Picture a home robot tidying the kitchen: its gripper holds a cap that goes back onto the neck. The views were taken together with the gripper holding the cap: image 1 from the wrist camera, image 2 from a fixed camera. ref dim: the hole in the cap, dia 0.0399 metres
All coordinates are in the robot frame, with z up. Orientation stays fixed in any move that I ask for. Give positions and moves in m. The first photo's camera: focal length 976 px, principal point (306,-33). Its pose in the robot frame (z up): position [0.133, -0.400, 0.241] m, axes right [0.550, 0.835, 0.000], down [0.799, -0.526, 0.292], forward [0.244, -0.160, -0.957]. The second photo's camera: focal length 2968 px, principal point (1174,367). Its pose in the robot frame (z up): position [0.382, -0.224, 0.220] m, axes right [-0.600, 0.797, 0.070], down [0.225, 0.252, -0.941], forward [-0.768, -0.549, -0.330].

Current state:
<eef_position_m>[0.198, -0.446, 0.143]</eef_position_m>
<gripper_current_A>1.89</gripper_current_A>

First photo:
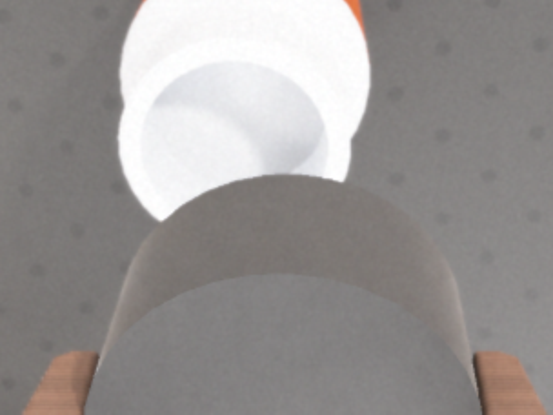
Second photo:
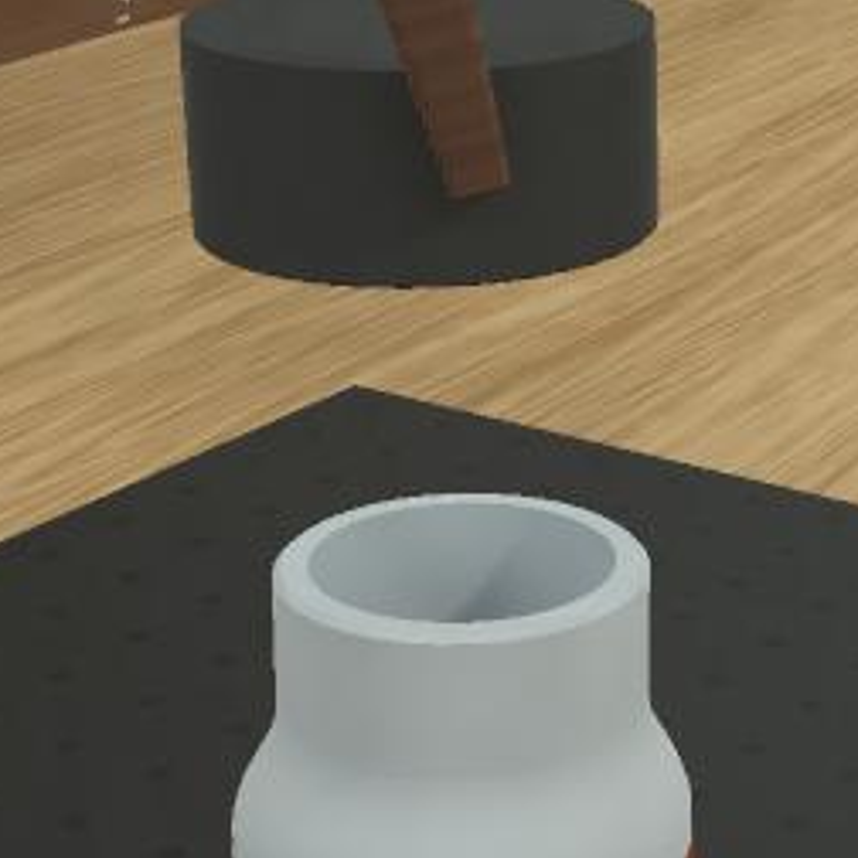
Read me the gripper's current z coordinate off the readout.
0.143

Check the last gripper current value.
1.89 A
